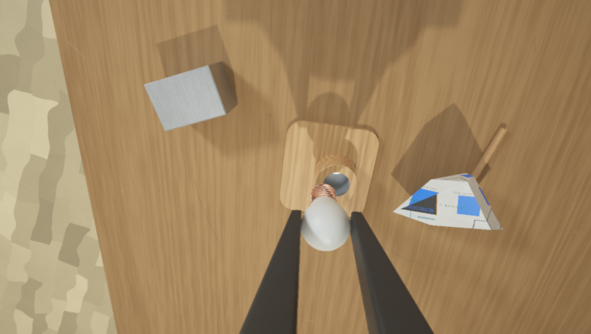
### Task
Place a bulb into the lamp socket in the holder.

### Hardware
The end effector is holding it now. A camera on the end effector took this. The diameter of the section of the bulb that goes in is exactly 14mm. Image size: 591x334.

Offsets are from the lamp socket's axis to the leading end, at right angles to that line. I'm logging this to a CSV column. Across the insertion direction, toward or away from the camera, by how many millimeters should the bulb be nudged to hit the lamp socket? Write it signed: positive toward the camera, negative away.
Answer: 1.0
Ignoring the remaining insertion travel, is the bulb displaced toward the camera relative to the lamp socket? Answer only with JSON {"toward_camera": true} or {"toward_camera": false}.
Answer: {"toward_camera": false}
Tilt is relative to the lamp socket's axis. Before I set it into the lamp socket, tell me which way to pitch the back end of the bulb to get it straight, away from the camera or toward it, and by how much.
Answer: Toward the camera by 3°
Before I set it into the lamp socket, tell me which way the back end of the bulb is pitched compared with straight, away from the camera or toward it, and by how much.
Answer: Away from the camera by 3°
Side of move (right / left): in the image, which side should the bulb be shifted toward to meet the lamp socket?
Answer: Right
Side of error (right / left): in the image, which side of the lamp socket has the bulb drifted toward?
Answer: Left
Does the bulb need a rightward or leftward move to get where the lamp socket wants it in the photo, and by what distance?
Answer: Rightward, 7.9 mm
